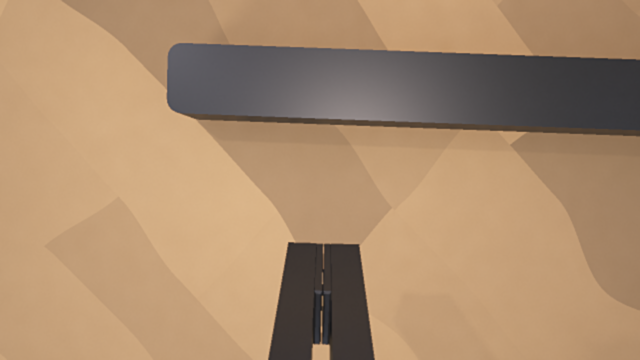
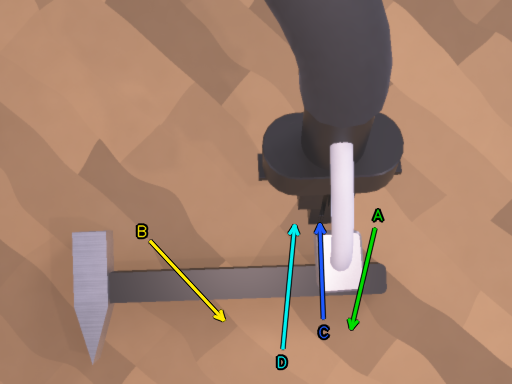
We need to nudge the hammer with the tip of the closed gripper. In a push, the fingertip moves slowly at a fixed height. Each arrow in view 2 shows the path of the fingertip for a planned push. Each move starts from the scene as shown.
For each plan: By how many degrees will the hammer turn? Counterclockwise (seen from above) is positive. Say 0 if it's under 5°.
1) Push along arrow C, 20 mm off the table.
21
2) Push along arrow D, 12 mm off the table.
24
